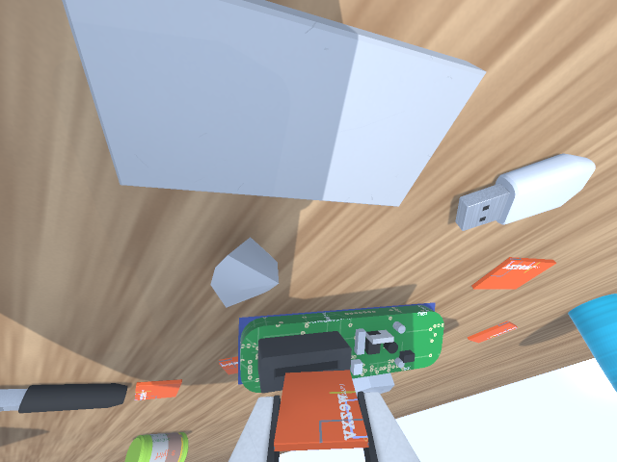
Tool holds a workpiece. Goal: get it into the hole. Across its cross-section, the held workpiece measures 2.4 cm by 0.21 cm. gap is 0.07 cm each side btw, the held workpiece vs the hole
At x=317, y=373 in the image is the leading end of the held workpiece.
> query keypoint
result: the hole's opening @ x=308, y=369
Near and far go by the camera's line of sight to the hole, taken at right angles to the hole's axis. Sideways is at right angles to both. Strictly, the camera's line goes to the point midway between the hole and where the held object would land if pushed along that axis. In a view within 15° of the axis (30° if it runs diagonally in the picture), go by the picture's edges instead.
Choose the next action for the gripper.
Swing the workpiece's back end 12 degrees right and 12 degrees away from the camera, pivoting on its leading end. Twist it 5 degrees clockwise, as seen from its back end. Shift the workpiece 3 mm left. Then push it straight in.
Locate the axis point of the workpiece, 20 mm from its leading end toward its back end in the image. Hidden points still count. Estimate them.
x=319, y=412
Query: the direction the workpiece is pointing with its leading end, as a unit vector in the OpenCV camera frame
[0.01, -0.03, 1.00]
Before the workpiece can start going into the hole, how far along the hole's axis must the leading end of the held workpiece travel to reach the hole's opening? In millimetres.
5 mm
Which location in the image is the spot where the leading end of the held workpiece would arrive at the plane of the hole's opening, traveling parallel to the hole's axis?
x=314, y=366
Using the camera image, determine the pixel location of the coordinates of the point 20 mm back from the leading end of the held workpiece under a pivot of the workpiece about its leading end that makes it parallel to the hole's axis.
x=337, y=416
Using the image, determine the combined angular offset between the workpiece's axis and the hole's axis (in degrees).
17 degrees
